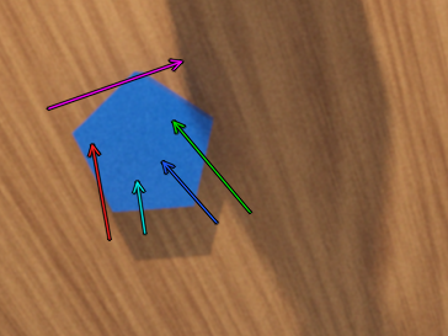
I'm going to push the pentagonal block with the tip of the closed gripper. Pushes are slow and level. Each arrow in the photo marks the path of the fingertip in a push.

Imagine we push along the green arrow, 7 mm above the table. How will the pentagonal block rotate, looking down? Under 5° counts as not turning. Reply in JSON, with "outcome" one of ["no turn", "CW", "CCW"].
{"outcome": "CCW"}
